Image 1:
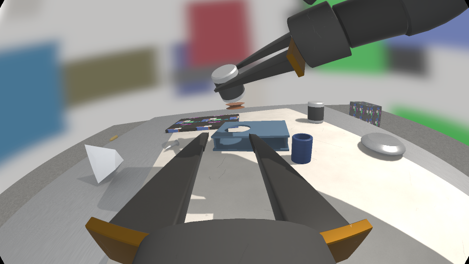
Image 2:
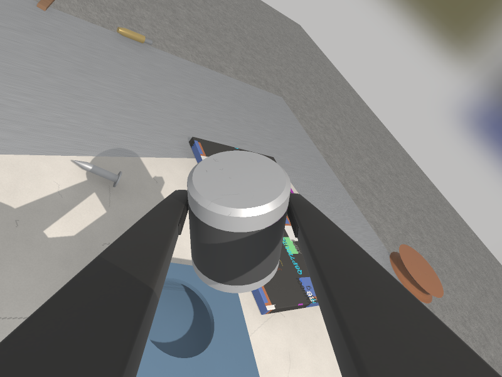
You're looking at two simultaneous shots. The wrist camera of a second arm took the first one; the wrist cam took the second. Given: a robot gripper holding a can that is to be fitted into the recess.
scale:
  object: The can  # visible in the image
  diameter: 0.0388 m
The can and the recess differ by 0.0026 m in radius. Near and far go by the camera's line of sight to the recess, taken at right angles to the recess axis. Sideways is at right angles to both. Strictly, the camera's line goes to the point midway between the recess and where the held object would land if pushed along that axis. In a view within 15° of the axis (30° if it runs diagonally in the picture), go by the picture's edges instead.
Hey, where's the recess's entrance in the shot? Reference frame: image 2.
[178, 315]
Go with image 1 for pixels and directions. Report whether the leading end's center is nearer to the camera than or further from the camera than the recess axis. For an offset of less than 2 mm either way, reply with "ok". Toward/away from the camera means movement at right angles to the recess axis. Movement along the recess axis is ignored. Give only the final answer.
ok
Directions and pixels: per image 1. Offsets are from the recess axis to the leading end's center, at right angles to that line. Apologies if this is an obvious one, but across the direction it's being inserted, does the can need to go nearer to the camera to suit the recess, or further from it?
further
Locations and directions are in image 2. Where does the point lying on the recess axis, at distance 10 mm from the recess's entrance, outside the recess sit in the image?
[188, 306]
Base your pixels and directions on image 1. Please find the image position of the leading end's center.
[234, 95]
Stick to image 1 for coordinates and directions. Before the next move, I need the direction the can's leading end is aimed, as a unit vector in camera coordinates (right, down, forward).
[0.33, 0.63, 0.70]
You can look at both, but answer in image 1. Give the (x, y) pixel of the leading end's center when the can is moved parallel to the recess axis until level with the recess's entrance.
[237, 128]
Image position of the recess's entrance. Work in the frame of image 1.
[237, 128]
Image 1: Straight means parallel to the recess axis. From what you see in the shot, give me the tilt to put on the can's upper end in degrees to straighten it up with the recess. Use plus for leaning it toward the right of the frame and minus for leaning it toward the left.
15°
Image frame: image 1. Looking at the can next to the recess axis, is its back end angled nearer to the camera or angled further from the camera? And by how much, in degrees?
29° nearer
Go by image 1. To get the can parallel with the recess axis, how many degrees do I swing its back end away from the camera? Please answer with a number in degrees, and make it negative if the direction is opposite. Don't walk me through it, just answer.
+29
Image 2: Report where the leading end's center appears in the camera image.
[235, 259]
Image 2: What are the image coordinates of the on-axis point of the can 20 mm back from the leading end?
[237, 227]
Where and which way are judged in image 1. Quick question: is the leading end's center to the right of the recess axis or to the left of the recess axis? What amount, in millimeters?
0.2 mm left
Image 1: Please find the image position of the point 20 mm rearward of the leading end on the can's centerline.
[229, 85]
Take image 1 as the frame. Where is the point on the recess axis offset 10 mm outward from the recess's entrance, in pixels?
[236, 122]
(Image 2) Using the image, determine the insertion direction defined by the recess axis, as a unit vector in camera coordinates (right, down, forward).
[-0.59, 0.63, 0.50]
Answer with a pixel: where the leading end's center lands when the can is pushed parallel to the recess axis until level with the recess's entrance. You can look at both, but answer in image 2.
[176, 315]
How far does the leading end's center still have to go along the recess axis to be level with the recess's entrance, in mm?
54.2 mm
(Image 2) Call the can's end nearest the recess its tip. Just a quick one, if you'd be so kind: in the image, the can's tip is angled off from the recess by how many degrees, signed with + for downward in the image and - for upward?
+27°
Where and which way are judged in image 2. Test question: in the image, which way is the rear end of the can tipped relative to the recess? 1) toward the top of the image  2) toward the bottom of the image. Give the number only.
1
